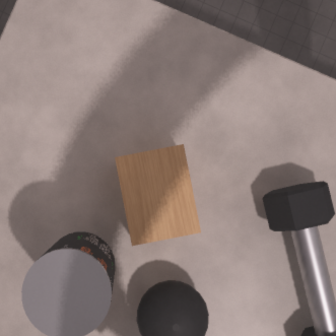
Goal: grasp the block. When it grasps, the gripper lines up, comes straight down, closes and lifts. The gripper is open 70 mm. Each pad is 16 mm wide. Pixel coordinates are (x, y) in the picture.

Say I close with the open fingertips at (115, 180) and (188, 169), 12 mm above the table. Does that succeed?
Yes.
